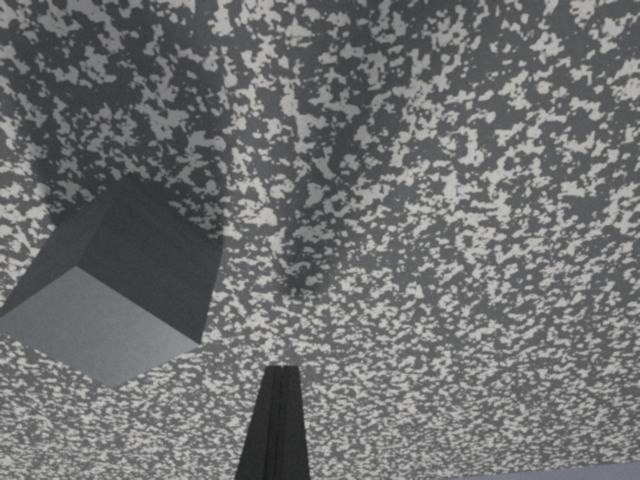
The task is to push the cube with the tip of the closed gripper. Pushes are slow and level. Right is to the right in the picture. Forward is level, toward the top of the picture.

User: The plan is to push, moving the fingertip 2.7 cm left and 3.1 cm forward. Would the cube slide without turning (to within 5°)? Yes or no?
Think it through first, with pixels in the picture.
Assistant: The push goes from [283, 370] to [163, 300].
In the picture, it goes mostly left.
The center of mass is at [120, 282]. Projected to the push's height, it's at [123, 277].
The push's line passes through the center of mass.
Pushing left, through the center of mass, slides it with almost no turn.
Answer: Yes
